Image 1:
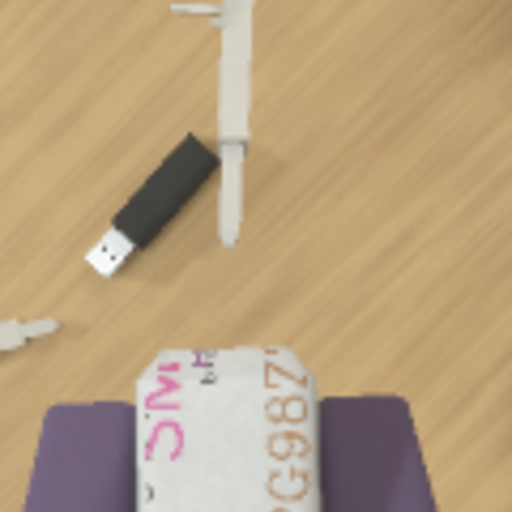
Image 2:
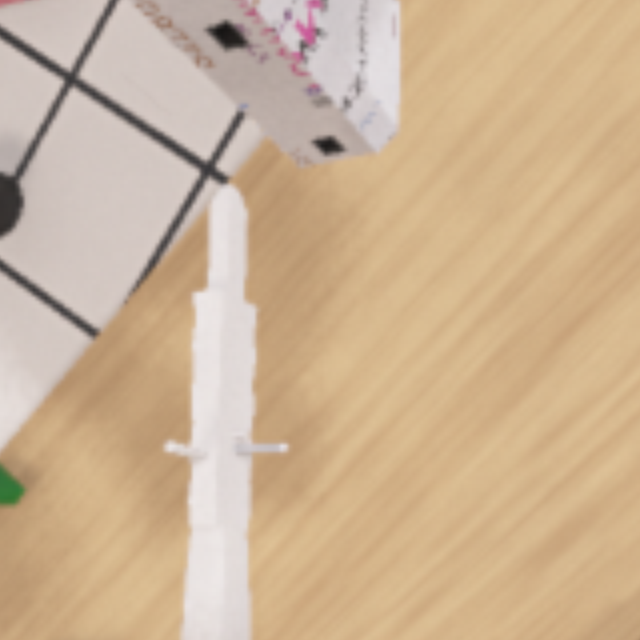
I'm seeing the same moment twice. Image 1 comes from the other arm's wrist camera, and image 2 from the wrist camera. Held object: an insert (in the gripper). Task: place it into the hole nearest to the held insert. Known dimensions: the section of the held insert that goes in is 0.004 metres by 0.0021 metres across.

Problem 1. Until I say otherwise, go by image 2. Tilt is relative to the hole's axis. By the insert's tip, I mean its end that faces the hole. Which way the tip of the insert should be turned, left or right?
It should be turned to the left.
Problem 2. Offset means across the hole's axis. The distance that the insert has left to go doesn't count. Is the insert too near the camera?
No
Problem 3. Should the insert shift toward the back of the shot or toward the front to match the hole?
Toward the front
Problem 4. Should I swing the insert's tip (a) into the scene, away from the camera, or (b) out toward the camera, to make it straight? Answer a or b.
a
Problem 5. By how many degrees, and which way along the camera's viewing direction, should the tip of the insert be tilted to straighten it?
3° away from the camera
